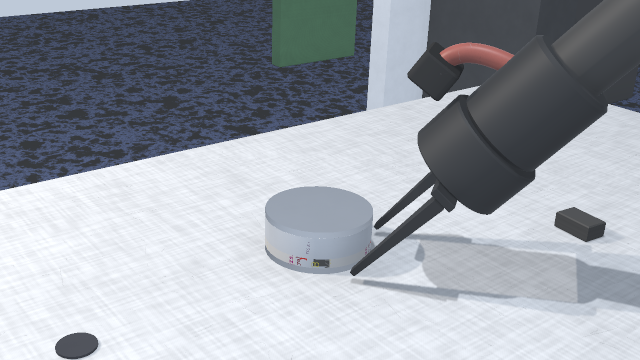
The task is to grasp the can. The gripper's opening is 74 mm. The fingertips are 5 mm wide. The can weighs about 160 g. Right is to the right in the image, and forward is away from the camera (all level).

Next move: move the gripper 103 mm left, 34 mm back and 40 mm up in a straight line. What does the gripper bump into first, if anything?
The can
